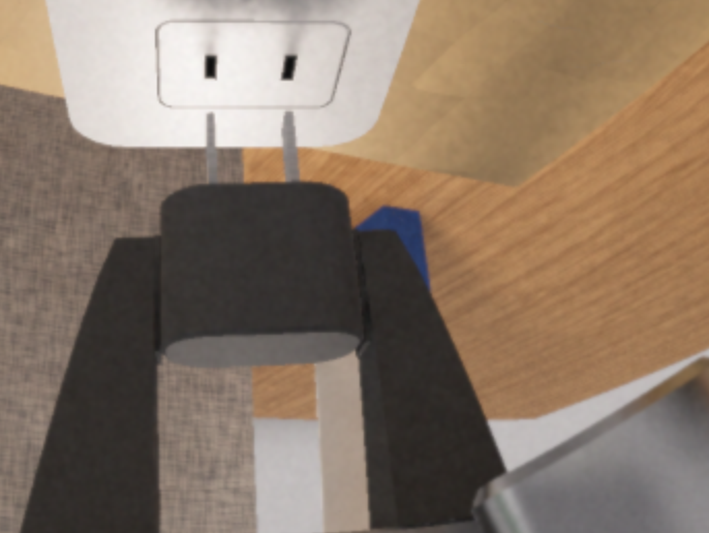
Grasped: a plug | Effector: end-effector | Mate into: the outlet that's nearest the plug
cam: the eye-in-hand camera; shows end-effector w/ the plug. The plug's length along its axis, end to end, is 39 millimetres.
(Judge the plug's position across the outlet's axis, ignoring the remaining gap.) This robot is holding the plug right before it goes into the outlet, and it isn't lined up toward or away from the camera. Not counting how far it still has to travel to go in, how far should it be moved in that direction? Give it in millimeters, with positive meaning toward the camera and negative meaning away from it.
+7.0 mm
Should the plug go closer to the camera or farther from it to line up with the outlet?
Closer
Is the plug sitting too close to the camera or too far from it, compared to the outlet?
Too far
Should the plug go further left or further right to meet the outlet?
right
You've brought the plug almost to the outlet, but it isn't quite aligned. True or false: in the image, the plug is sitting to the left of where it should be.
True
